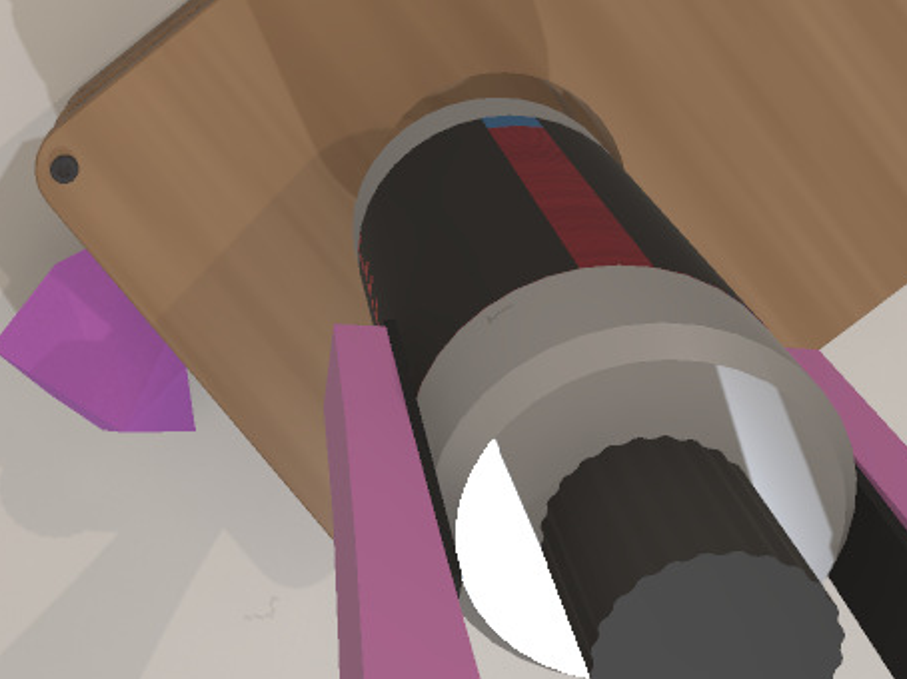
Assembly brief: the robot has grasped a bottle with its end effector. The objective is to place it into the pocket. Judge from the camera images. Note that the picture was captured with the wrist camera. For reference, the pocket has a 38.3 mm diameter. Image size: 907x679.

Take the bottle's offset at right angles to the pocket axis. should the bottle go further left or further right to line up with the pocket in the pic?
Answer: further right
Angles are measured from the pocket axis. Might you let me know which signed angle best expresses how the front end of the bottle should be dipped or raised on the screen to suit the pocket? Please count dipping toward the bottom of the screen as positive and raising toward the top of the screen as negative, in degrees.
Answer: +9°
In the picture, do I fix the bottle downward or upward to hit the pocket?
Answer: Fix it downward in the picture.
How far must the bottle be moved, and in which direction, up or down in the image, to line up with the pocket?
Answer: 1.5 mm down
